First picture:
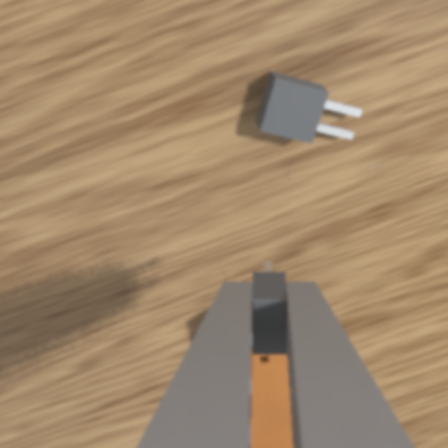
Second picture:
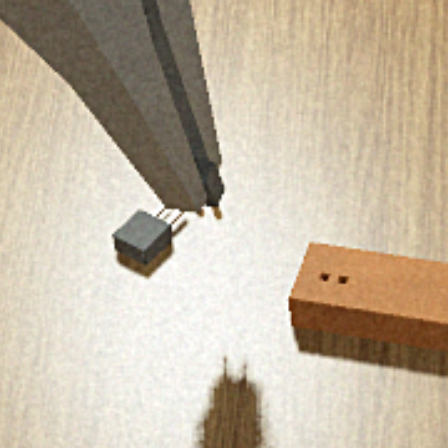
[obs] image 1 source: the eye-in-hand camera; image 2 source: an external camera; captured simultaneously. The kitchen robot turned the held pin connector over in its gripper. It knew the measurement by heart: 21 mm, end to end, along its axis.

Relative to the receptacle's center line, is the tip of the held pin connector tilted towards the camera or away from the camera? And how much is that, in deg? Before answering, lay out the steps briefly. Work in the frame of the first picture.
If it were straight, the held pin connector would be seen about 32° from end-on
It's seen about 25° from end-on
Its back end leans 32 - 25 = 7° towards the camera, so its tip points away from the camera
Final answer: Away, 7 degrees
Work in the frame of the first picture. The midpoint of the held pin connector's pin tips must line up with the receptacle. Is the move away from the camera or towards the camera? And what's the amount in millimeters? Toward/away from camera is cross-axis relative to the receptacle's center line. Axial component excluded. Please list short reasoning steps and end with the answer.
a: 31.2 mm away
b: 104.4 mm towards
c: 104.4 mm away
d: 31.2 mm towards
The first picture: tip at x=268, y=276, receptacle at x=263, y=352
The second picture: tip at x=210, y=216, receptacle at x=333, y=278
Let g be the gap along the axis, d the offset away from the first picture's camera, and s the offset to the right in the first picture
s ≈ 6.3 mm
In the first picture it looks -14.3 mm out along the axis: 0.61 g + 0.79 d - 0.02 s = -14.3
In the second picture it looks -30.1 mm across the axis (right is positive): 0.99 d + 0.12 s = -30.1
Solving: g = 17.1 mm, d = -31.2 mm
Final answer: a
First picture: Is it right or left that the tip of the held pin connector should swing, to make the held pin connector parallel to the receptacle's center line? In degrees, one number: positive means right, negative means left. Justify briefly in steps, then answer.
Tip at x=268, y=276
20 mm back along its center line: x=269, y=325
If it were straight, that would be at x=288, y=332
The difference has a component of 16.3 px left
At about 5.65 px/mm, that's 16.3 / 5.65 = 2.9 mm
Its back end leans asin(2.9 / 20) = 8° that way, so its tip points right
Final answer: -8
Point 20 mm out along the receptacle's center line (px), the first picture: x=280, y=404
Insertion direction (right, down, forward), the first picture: [-0.17, -0.55, 0.82]
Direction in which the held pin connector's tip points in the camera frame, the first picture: [0.00, -0.49, 0.87]
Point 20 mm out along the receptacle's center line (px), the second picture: x=329, y=225
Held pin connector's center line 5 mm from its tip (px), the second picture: x=205, y=205
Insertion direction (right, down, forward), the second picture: [0.02, 0.72, 0.70]
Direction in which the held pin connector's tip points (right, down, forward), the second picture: [0.15, 0.60, 0.78]
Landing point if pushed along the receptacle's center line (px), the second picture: x=217, y=261
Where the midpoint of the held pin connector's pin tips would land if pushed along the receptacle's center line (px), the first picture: x=253, y=238
